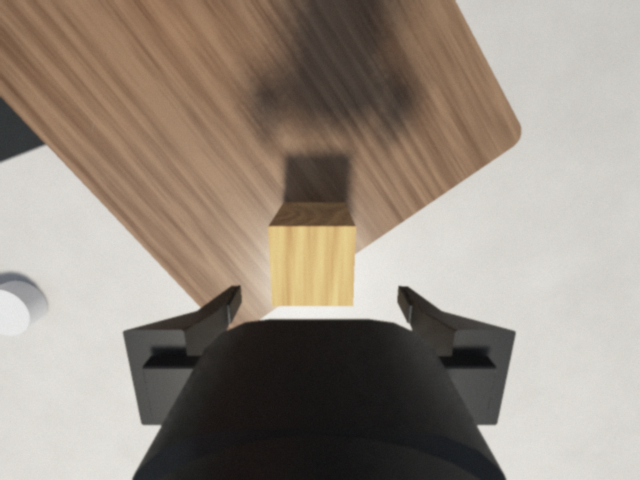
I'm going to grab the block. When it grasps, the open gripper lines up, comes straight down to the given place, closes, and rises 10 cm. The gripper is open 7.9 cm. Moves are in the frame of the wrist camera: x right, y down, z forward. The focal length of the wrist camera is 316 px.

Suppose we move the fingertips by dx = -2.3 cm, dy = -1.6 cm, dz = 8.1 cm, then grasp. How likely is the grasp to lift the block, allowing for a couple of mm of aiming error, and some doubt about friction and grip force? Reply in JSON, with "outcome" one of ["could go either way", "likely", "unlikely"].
{"outcome": "unlikely"}

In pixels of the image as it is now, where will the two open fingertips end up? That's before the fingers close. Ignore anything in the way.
(238, 254) and (341, 254)

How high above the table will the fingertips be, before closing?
5.7 cm

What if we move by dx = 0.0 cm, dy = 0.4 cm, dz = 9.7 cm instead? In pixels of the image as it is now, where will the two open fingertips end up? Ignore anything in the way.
(271, 278) and (368, 278)

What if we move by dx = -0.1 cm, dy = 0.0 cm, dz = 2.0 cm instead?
(248, 287) and (386, 287)
